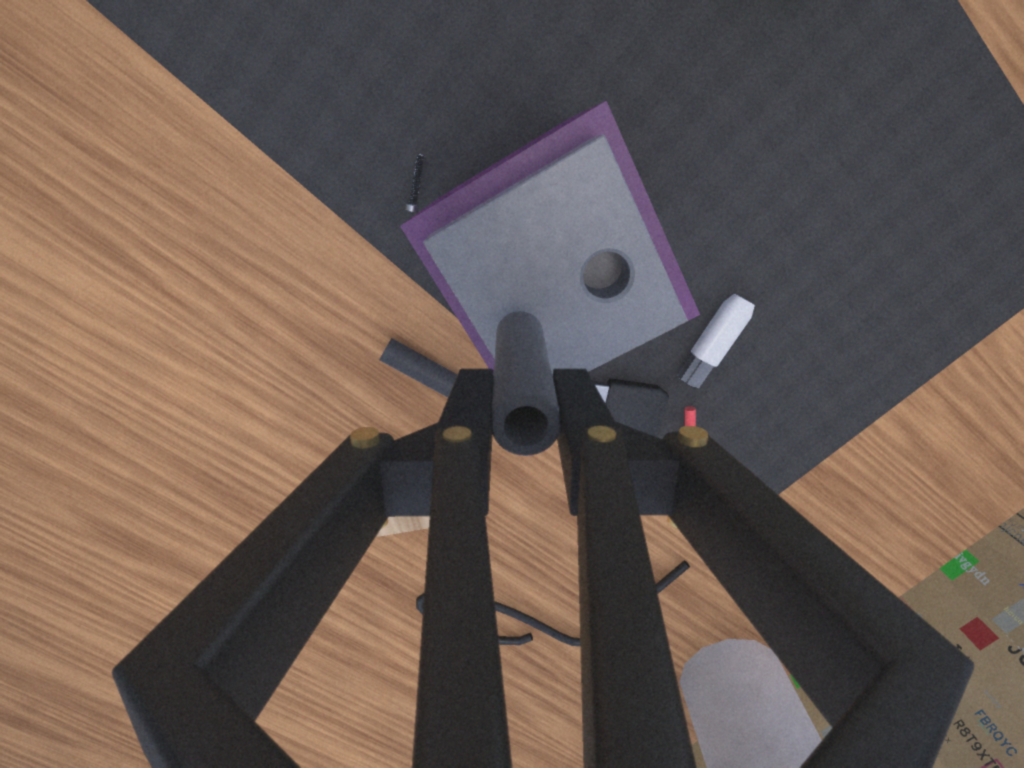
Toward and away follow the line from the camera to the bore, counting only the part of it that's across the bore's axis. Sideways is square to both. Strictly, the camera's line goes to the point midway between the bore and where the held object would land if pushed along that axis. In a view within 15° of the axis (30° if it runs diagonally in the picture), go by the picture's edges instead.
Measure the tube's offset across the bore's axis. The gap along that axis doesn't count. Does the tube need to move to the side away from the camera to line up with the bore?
No
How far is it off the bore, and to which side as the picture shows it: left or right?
30 mm to the left
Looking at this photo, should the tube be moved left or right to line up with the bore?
It should be moved right.
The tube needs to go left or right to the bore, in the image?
Right
